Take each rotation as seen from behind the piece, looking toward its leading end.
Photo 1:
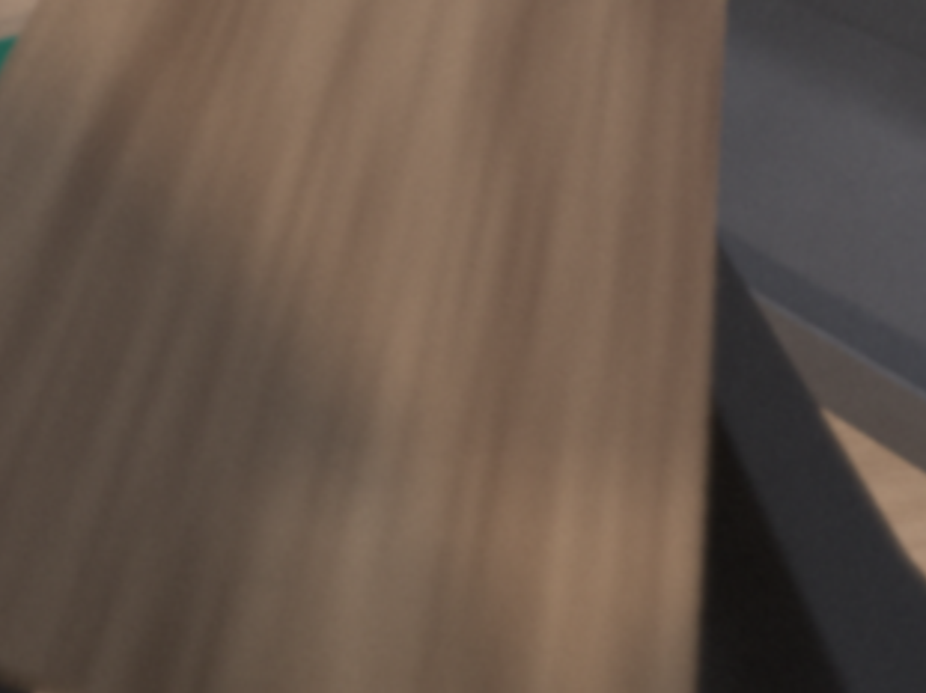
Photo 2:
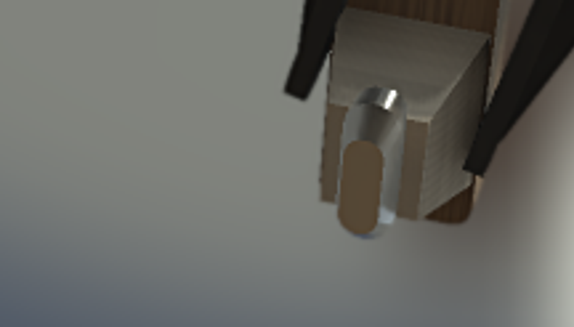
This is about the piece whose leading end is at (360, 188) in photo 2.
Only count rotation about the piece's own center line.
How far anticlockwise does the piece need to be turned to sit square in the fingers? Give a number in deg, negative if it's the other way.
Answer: +14
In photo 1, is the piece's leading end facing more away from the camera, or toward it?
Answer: away
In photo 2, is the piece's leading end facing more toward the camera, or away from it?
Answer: toward
